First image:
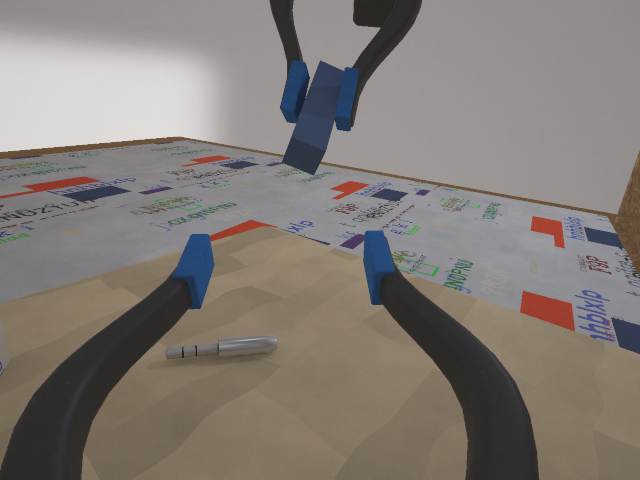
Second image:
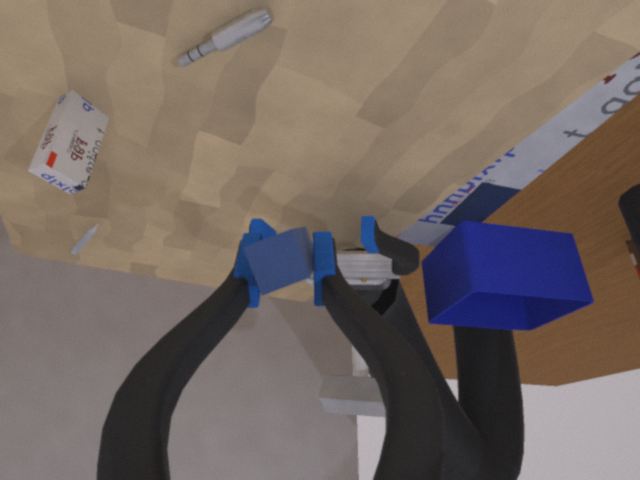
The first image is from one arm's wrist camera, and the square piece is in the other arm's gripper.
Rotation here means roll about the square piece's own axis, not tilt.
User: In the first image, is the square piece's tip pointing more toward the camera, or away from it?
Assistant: Toward
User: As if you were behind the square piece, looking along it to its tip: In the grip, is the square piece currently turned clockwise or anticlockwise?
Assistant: Anticlockwise
